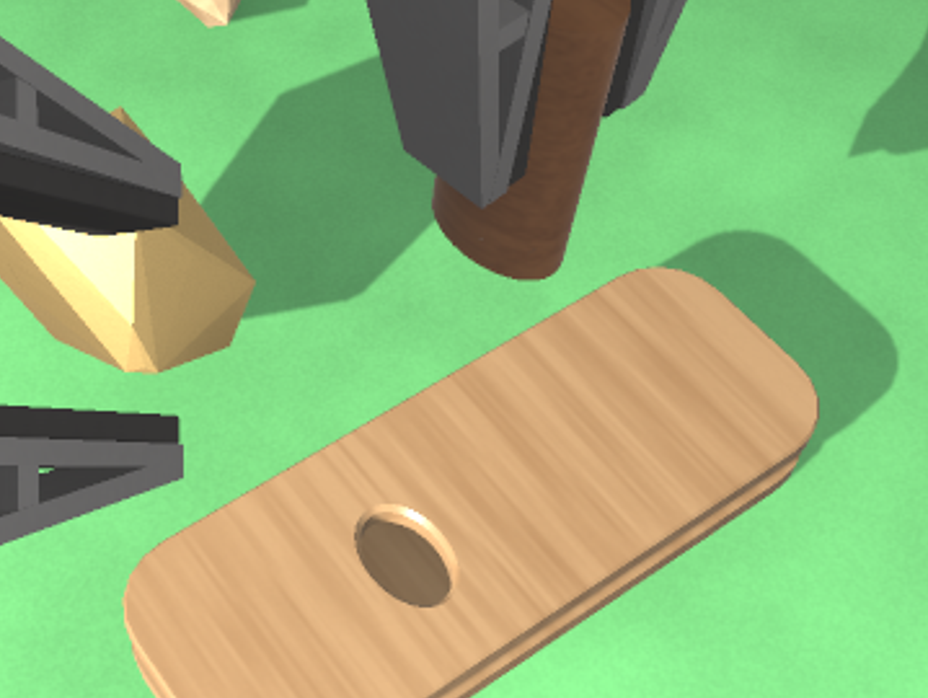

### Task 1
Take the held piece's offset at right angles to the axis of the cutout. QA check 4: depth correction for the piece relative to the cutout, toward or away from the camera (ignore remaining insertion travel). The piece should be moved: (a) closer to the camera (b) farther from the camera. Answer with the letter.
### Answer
a

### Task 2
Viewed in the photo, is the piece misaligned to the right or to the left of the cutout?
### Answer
Right

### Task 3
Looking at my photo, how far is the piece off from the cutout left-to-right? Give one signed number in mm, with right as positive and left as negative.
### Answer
+5 mm

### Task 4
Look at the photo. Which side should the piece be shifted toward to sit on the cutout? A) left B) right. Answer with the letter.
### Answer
A

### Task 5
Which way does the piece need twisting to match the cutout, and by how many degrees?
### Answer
Clockwise, 7°

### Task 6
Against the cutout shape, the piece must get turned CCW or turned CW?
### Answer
CW

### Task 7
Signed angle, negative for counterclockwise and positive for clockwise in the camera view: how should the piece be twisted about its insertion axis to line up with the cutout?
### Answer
7°
